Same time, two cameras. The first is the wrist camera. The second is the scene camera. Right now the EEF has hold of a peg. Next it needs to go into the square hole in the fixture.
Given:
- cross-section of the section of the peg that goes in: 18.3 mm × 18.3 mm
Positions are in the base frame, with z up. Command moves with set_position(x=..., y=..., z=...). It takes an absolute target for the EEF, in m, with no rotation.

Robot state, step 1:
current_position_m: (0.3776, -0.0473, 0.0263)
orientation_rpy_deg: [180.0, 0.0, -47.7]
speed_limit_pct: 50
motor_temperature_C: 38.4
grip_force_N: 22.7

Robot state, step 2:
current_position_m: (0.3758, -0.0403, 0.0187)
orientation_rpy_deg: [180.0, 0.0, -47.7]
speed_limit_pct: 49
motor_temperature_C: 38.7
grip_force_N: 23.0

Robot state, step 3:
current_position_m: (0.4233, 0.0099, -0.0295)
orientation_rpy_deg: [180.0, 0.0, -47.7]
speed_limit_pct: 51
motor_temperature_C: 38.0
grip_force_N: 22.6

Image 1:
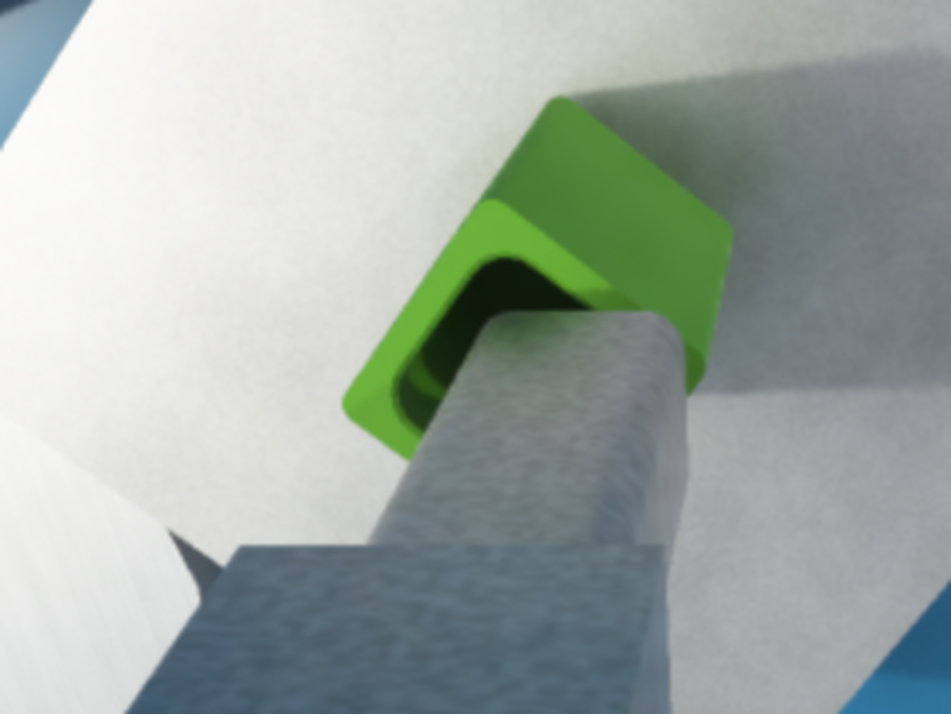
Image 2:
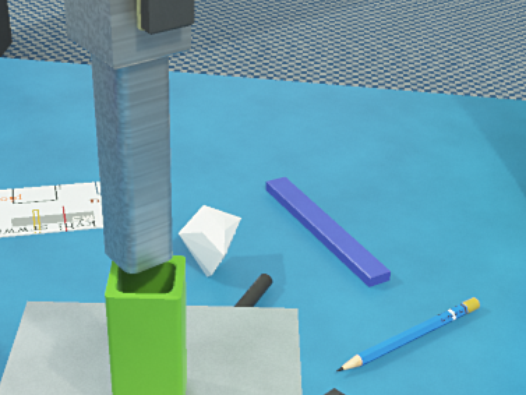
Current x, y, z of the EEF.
(0.4233, 0.0099, -0.0295)
